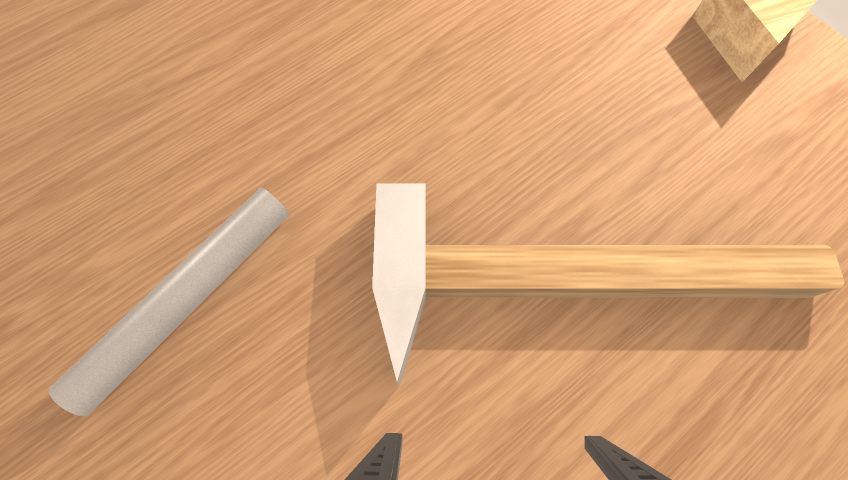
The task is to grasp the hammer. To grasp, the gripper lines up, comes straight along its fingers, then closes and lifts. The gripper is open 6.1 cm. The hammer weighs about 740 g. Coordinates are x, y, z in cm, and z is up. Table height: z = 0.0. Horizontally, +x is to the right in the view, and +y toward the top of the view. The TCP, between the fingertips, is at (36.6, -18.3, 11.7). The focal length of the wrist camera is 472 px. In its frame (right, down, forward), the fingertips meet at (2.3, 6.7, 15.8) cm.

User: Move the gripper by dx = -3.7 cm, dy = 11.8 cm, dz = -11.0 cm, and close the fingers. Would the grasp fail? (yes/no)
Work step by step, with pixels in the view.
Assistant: Open fingertips: (355, 232) and (450, 233)
Their height above the table: 0.8 cm
Way in: clear.
The fingers overlap it by 2.5 cm from their tips.
Width at the pads: 2.9 cm
Once gripped, the pads press on it head-on.
Weight: about 740 g
Center of mass: (427, 264)
The pads can hold that.
Answer: no

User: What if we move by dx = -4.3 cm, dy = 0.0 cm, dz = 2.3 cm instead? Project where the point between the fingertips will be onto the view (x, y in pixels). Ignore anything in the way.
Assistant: (354, 444)

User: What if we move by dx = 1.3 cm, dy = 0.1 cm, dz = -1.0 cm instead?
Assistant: (524, 435)

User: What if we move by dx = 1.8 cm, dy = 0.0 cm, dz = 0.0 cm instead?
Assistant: (546, 440)
